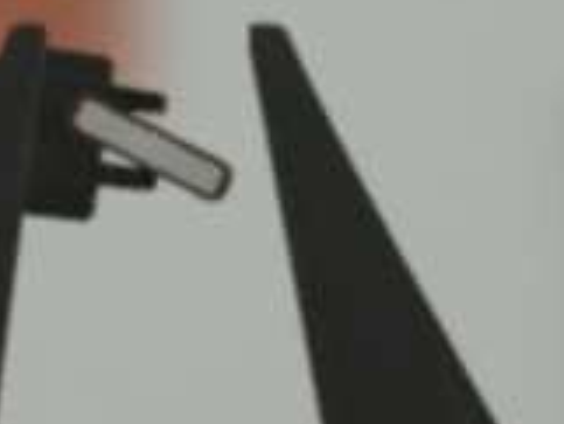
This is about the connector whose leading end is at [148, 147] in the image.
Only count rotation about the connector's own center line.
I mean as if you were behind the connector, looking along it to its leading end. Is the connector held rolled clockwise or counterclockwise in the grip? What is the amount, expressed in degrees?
19.5° counterclockwise
